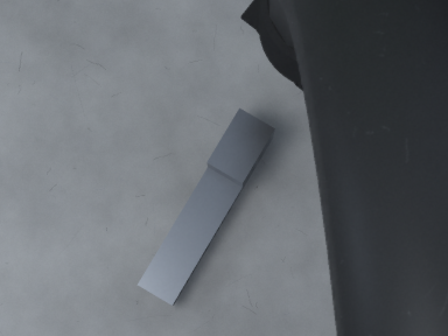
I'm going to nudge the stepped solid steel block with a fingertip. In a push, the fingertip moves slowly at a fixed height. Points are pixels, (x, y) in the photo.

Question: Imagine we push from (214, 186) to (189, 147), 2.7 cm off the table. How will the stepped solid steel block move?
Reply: It slides along with almost no turn.
